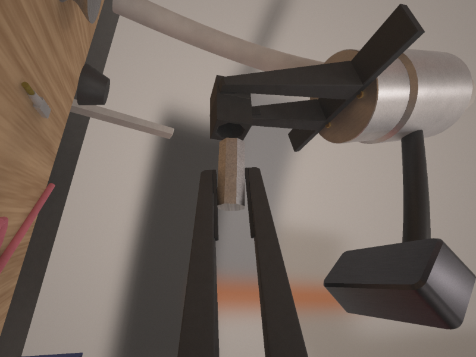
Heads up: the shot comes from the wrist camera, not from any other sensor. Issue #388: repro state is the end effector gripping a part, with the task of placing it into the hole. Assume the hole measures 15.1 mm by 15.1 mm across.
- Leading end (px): [232, 144]
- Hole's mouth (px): [230, 132]
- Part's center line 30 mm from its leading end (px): [231, 199]
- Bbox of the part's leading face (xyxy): [219, 137, 244, 150]
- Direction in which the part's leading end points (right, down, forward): [0.01, -0.93, 0.37]
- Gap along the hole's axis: 11.9 mm
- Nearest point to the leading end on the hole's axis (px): [231, 150]
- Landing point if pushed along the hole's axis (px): [231, 125]
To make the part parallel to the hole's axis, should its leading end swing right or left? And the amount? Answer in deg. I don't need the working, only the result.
Left, 3 deg
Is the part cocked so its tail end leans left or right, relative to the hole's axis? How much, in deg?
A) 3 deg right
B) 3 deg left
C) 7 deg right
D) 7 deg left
B
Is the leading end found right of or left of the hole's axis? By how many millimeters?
Right, 0.7 mm
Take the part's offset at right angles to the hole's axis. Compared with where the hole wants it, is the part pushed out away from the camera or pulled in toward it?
Pulled in
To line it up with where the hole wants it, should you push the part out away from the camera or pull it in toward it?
Push out
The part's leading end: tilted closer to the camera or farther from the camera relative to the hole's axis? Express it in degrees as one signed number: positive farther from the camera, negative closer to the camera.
-1
